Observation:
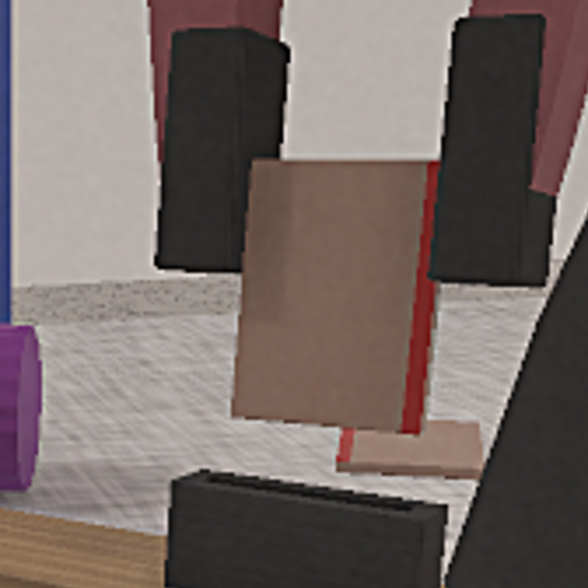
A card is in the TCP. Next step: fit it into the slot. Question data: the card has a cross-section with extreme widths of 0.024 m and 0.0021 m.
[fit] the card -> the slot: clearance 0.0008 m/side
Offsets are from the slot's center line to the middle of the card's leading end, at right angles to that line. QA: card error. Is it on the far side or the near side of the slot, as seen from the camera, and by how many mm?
Far side, 4.2 mm

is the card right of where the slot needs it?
yes

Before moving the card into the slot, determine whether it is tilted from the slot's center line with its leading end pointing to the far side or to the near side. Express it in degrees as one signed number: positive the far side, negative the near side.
-6

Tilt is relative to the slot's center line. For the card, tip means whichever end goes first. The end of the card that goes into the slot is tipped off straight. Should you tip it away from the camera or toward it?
away

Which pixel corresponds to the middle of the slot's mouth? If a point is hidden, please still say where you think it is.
[306, 493]

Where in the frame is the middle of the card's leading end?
[325, 426]

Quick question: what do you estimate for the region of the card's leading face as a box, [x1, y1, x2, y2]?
[230, 417, 425, 435]

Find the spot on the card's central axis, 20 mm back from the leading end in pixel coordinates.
[340, 261]

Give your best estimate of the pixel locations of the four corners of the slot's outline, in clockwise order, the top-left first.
[203, 481], [215, 476], [415, 505], [405, 511]

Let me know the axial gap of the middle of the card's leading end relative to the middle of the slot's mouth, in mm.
7.7

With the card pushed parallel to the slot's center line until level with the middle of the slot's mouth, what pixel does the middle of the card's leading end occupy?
[319, 486]

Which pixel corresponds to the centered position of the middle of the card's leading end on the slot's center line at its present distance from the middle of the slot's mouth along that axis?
[311, 431]

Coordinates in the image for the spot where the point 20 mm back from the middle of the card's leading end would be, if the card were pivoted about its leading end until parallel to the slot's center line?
[339, 261]
